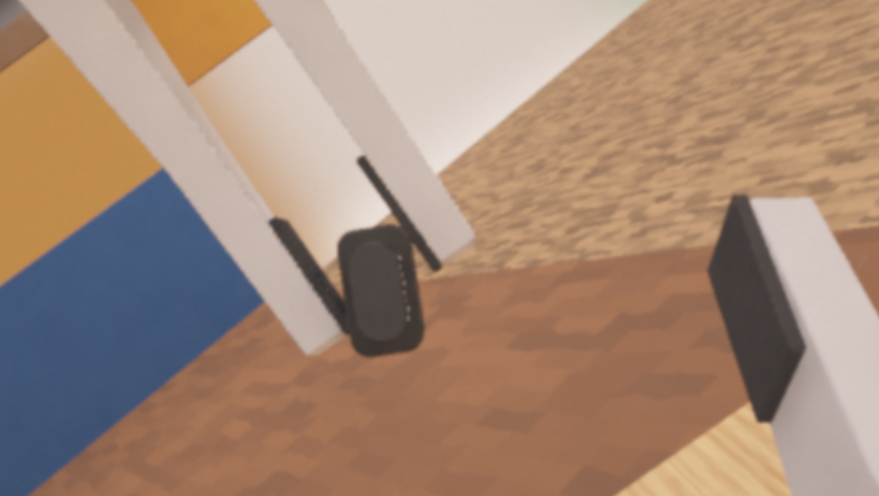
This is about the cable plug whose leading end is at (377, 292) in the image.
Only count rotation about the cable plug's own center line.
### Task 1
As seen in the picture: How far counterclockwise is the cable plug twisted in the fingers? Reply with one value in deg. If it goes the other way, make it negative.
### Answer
-26

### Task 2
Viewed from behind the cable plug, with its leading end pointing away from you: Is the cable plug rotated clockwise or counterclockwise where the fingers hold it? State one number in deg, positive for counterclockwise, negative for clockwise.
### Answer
+26
